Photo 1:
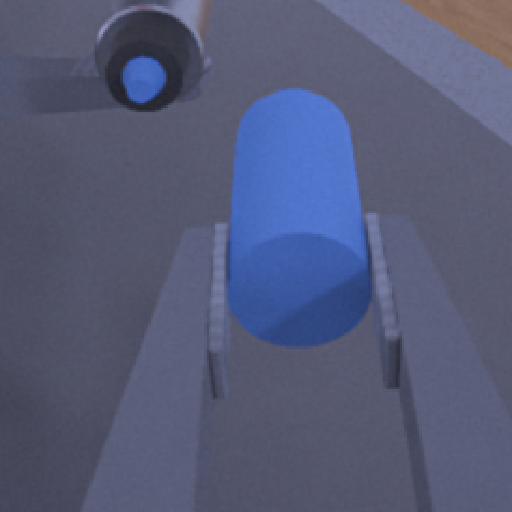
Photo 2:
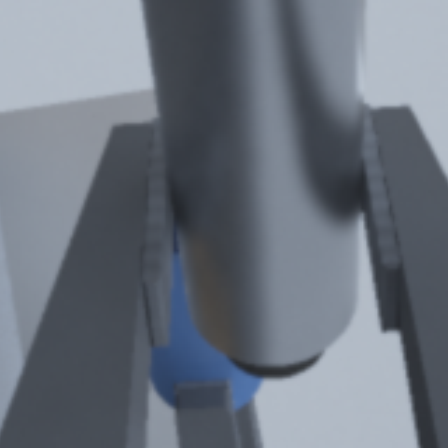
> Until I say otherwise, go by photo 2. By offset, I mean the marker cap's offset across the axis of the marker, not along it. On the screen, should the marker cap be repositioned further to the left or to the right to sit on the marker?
It should be repositioned further to the right.

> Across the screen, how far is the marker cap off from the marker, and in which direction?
9.6 mm to the left

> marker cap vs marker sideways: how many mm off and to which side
9.6 mm, left

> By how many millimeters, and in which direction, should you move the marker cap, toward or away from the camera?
25.5 mm toward the camera

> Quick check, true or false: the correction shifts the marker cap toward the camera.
True

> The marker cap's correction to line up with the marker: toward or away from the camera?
Toward
